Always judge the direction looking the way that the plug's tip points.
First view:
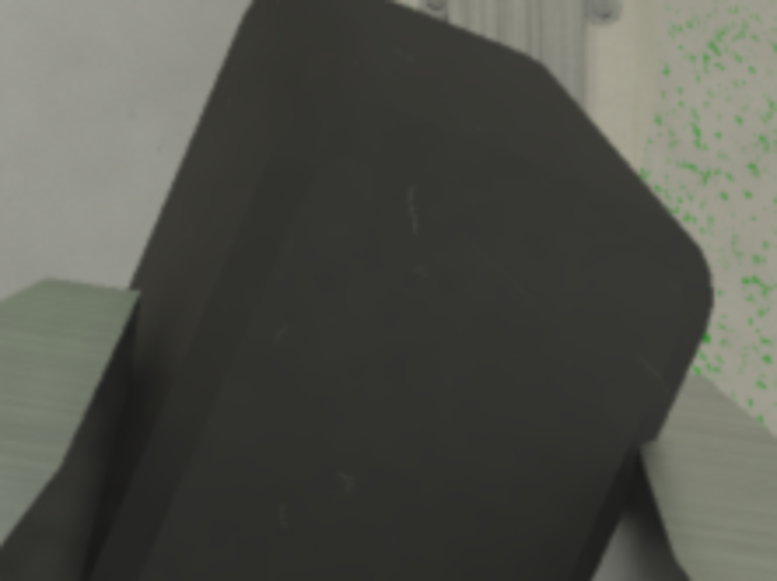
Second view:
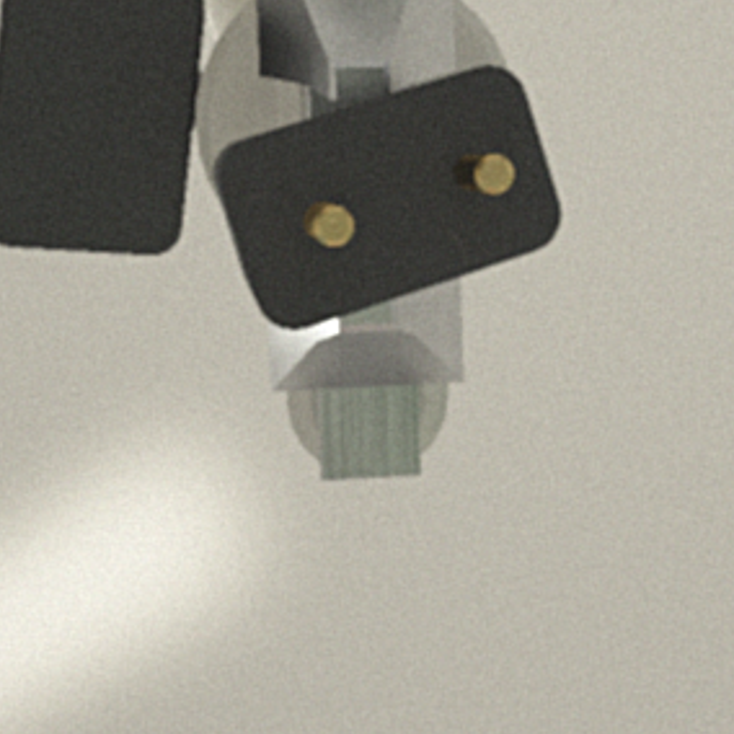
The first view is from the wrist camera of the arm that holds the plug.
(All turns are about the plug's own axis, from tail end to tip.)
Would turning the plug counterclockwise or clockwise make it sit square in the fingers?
counterclockwise
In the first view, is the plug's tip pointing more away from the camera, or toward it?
away
